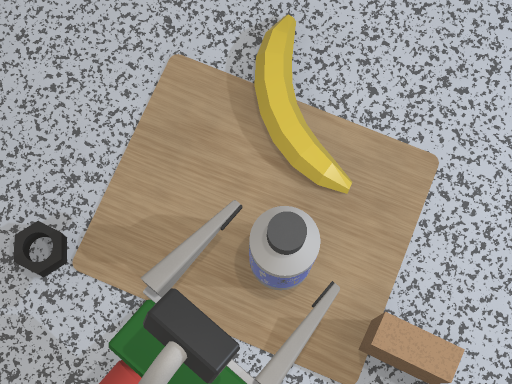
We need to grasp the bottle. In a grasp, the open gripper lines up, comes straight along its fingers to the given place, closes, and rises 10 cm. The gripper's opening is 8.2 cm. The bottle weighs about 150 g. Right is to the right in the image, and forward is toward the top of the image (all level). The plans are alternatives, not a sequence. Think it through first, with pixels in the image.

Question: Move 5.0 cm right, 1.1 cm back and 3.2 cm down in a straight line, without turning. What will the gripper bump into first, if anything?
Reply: Path of the gripper's tip: (287, 243) to (352, 266)
Height above the table: 11.1 cm to 7.8 cm
After 2.5 cm, a finger hits the bottle at (267, 221).
Answer: The bottle

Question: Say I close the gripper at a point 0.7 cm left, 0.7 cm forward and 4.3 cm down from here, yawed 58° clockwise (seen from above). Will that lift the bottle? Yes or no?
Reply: Open fingertips: (267, 298) and (282, 193)
Their height above the table: 6.8 cm
Way in: clear.
The fingers overlap it by 2.0 cm from their tips.
Width at the pads: 5.0 cm
Once gripped, the pads press on it about 15° from head-on.
Weight: about 150 g
Center of mass: (283, 248)
The pads can hold that.
Answer: Yes

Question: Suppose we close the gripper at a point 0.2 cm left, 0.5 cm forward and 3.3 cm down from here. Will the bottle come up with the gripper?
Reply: Open fingertips: (240, 210) and (324, 280)
Their height above the table: 7.8 cm
Way in: clear.
The fingers overlap it by 2.3 cm from their tips.
Width at the pads: 5.1 cm
Once gripped, the pads press on it about 5° from head-on.
Weight: about 150 g
Center of mass: (283, 248)
The pads can hold that.
Answer: Yes.

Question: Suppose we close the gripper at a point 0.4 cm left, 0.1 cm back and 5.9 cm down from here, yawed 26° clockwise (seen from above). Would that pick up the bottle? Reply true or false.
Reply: Open fingertips: (257, 211) and (300, 307)
Their height above the table: 5.2 cm
Way in: clear.
The fingers overlap it by 2.0 cm from their tips.
Width at the pads: 5.0 cm
Once gripped, the pads press on it about 15° from head-on.
Weight: about 150 g
Center of mass: (283, 248)
The pads can hold that.
Answer: true

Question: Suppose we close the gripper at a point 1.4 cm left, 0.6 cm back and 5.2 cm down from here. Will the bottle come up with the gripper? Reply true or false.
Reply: Open fingertips: (225, 230) and (306, 299)
Their height above the table: 5.9 cm
Way in: clear.
The fingers overlap it by 0.7 cm from their tips.
They meet a corner or a slope.
That's too steep for friction to hold.
Answer: false
